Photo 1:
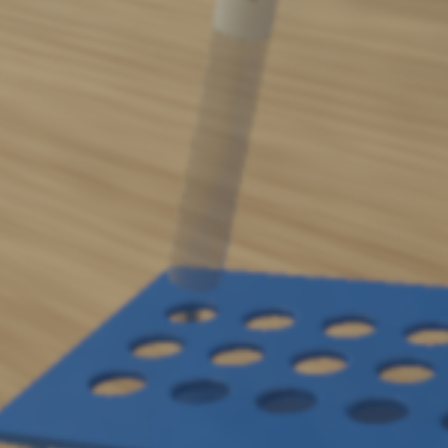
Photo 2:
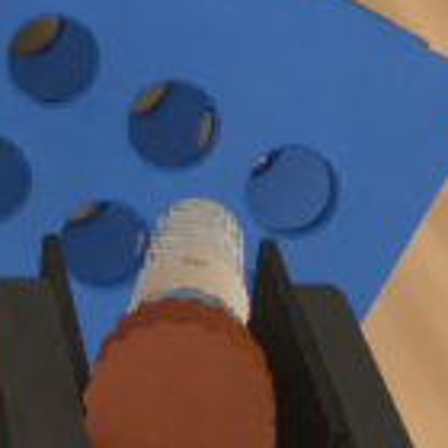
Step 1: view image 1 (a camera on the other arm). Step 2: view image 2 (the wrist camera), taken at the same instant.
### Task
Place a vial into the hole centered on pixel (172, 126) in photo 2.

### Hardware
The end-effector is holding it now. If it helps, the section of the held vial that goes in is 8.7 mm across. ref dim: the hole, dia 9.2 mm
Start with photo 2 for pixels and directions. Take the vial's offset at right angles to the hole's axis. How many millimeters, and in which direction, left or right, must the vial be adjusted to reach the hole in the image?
0.8 mm, right
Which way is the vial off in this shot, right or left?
It's off to the left.
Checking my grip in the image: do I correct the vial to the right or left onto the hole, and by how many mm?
Right, 0.8 mm
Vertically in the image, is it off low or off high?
Low
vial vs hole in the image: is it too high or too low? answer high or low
low
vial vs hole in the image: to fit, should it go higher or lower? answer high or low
high
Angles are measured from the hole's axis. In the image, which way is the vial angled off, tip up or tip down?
Tip down
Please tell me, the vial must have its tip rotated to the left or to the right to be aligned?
To the left.
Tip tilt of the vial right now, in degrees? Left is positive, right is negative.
-14°
